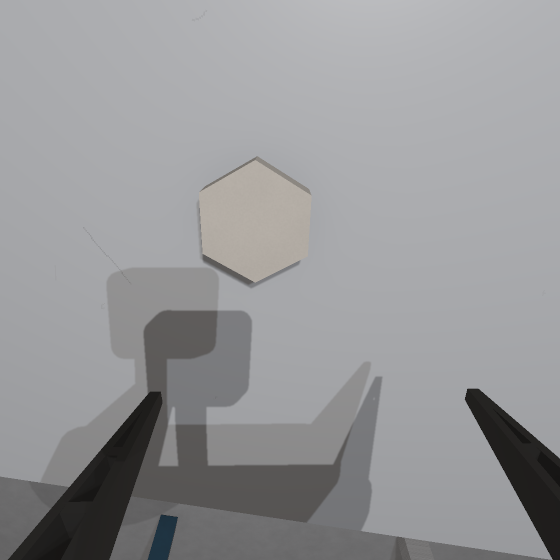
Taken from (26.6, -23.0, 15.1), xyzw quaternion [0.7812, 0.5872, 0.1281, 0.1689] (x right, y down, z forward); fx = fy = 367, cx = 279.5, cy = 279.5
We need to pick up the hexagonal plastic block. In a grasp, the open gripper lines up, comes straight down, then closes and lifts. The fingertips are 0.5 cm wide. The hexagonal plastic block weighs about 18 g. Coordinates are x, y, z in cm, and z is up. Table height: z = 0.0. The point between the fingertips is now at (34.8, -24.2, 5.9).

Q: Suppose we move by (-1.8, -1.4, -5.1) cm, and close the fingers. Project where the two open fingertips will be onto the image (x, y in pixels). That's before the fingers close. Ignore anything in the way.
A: (148, 289) and (374, 287)

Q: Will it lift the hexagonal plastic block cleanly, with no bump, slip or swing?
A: No.

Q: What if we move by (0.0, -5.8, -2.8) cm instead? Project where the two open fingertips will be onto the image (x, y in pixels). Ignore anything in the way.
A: (49, 379) and (287, 376)

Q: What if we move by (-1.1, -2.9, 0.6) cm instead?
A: (50, 404) and (372, 401)
